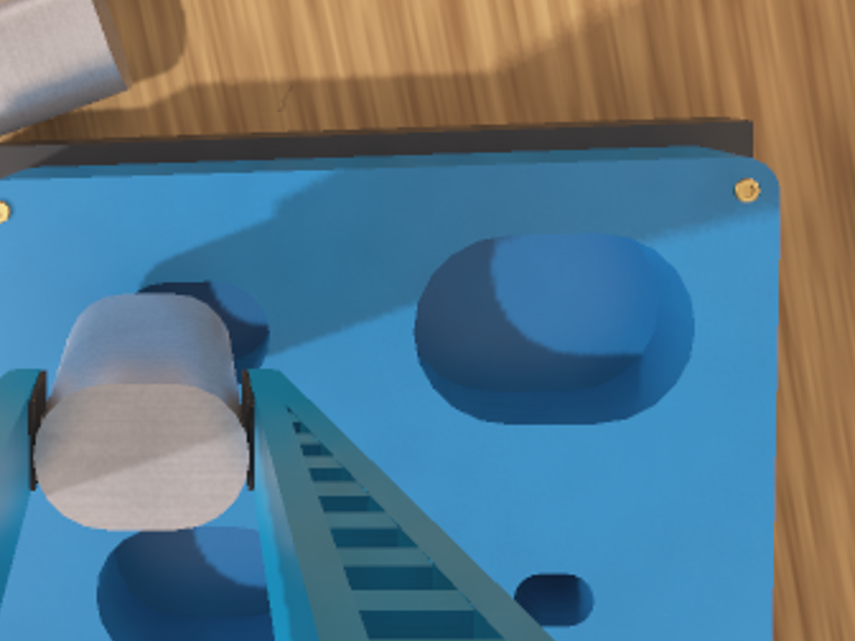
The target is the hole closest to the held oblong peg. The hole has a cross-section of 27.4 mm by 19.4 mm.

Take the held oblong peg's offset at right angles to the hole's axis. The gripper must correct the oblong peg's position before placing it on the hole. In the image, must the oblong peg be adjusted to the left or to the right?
To the right
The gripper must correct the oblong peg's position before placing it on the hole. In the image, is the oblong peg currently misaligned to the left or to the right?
To the left
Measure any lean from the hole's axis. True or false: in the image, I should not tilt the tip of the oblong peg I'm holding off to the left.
True
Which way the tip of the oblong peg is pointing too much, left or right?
It points too much to the left.
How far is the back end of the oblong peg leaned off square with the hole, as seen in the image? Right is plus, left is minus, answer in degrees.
6°
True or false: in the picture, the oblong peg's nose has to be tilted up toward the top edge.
False
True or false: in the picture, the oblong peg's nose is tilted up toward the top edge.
True
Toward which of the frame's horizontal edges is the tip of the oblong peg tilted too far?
Toward the top edge
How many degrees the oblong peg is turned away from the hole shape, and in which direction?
2° clockwise
